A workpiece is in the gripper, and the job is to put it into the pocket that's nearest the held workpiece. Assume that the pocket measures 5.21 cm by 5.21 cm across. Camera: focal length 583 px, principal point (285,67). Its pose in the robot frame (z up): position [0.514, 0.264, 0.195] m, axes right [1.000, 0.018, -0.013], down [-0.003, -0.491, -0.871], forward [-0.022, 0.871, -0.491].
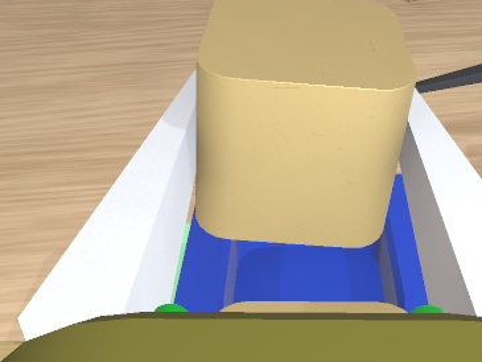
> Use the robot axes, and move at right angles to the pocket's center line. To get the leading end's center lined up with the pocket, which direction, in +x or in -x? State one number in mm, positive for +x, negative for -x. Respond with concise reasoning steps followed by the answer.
Move right ≈ 5.8 mm, along [1.00, 0.00, 0.00]
Move away from the camera ≈ -0.4 mm, along [0.00, 1.00, 0.00]
x: 5.8 × 1.0 + -0.4 × 0.0 = 5.8 mm
Final answer: 5.8

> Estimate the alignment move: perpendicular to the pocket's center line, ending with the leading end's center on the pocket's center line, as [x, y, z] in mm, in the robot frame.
[5.8, -0.4, 0.0]

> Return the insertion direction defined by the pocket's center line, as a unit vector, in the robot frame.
[0.00, 0.00, -1.00]

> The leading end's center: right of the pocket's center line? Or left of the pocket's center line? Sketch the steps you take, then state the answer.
Leading end at (290,178), pocket at (309,255)
Gap along the axis ≈ 31.5 mm
Pushed straight in, it lands at (291,254)
Its miss has a component of 18.1 px left
Scale that way ≈ 3.11 px/mm
Offset = 18.1 / 3.11 = 5.8 mm
Final answer: left

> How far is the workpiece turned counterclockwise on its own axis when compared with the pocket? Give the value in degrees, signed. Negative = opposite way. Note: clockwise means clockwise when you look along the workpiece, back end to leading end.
0

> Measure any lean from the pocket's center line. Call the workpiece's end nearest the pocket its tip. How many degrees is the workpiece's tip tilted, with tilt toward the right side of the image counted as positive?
-5°

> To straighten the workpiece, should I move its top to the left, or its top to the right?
Top to the left

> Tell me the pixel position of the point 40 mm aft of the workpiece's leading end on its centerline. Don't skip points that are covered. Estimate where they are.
(303,60)

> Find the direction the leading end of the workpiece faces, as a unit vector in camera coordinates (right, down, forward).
[-0.08, 0.87, 0.49]

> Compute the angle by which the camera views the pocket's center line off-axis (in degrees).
43 deg
